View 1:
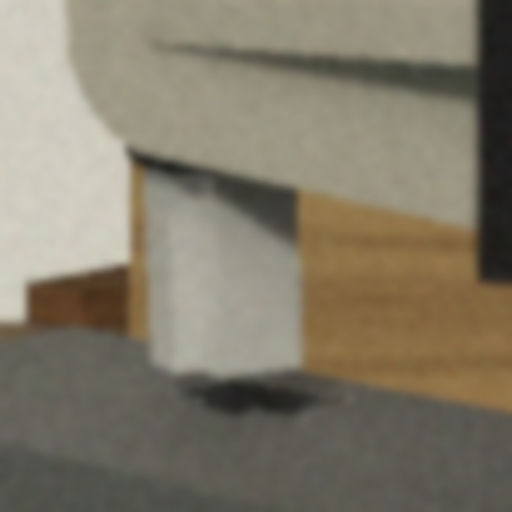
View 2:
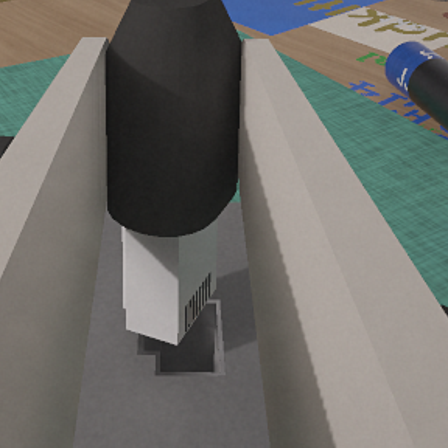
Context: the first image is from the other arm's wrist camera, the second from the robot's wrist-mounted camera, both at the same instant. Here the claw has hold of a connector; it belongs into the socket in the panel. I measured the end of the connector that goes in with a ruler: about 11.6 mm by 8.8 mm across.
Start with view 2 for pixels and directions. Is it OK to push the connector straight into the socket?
Not yet. Swing the connector's back end 3 degrees toward the viewer, pivoting on its tip. Twist it 25 degrees anticlockwise, as seen from its back end. Shift the connector 2 mm to the right and 1 mm toward the viewer. Then guide it straight in.
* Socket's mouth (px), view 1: [260, 397]
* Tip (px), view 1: [231, 362]
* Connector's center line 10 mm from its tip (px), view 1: [227, 229]
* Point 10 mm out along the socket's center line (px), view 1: [262, 265]
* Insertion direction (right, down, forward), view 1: [0.03, 0.92, 0.38]
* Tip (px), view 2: [172, 310]
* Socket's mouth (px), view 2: [189, 335]
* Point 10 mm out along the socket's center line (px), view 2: [190, 266]
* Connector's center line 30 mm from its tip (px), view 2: [174, 79]
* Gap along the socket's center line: 3 mm
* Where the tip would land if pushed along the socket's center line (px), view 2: [172, 328]
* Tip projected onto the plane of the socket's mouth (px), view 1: [230, 399]

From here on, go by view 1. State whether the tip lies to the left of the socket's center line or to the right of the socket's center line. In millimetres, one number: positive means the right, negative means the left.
-2
